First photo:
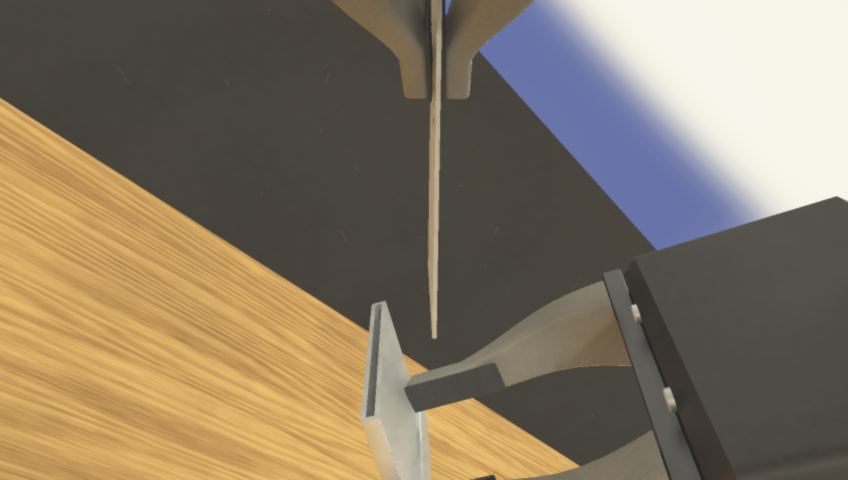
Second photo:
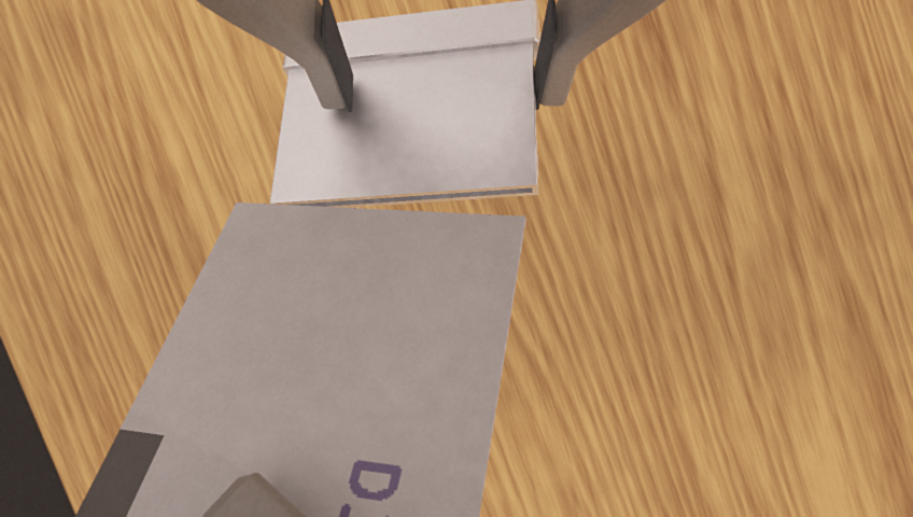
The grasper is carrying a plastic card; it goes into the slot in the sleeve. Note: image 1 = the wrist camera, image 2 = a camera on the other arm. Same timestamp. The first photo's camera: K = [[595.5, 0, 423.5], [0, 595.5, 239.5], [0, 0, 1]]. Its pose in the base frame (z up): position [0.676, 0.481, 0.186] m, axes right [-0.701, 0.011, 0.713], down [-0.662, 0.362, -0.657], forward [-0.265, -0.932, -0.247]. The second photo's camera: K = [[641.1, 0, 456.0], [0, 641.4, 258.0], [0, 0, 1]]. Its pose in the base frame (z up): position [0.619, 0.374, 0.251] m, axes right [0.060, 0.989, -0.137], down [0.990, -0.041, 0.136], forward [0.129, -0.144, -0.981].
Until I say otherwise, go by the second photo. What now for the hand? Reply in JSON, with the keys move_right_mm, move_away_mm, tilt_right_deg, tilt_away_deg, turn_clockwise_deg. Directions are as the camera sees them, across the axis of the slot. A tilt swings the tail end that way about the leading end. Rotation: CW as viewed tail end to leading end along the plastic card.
{"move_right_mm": 5.0, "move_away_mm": 17.9, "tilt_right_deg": 11, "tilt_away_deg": 13, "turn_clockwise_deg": -1}
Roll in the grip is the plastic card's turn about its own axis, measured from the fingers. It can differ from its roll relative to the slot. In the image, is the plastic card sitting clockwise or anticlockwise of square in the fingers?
anticlockwise
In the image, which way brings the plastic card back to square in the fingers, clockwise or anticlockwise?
clockwise
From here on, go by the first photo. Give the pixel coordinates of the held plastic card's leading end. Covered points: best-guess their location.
x=431, y=297
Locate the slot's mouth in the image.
x=375, y=351
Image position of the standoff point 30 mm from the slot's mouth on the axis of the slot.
x=341, y=250
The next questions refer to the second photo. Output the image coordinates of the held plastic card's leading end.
x=374, y=209
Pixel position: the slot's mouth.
x=401, y=199
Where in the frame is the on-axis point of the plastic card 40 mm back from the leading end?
x=301, y=421
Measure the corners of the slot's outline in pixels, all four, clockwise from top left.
x=278, y=205, x=530, y=187, x=531, y=192, x=282, y=209
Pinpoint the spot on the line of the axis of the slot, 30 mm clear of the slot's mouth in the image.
x=393, y=337
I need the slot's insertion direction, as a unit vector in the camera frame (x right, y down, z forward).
[0.02, -0.93, 0.38]
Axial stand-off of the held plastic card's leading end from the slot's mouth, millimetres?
12 mm
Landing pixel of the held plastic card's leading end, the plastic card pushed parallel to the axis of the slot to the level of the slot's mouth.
x=378, y=152
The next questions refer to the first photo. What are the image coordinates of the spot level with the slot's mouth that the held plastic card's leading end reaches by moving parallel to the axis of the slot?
x=442, y=335
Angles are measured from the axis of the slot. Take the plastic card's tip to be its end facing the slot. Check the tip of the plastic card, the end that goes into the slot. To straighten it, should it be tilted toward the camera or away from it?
Away from it
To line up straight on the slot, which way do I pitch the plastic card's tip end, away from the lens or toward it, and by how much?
Away from the lens, 4.9°
